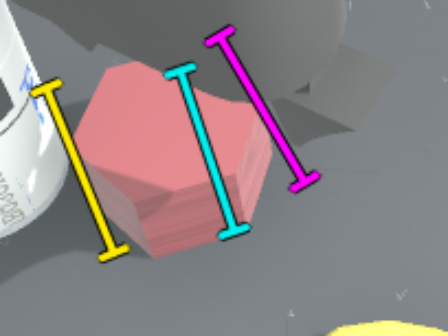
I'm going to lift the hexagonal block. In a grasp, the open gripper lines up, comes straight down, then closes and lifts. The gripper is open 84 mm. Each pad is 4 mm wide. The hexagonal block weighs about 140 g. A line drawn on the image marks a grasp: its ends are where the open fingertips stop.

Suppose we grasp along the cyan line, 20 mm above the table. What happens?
It's held firmly, and lifts cleanly.
